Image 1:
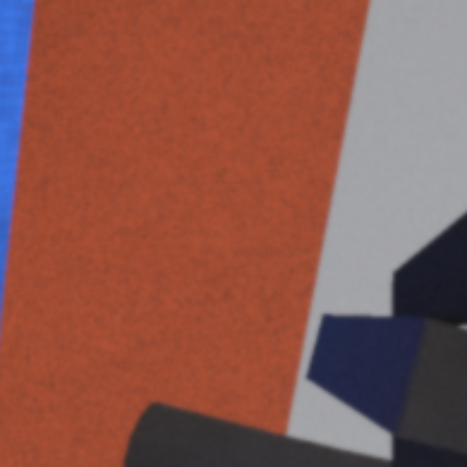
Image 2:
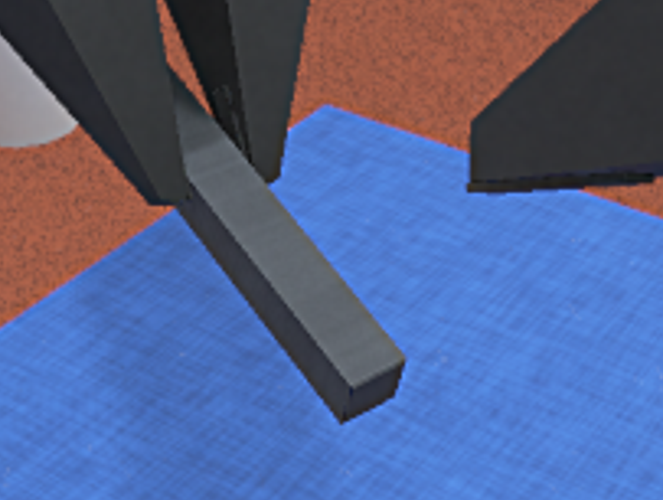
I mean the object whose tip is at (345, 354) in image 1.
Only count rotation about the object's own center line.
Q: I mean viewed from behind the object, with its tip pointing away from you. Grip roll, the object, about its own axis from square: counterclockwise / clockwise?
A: Clockwise
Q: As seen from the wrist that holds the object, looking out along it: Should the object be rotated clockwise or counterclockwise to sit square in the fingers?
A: Counterclockwise
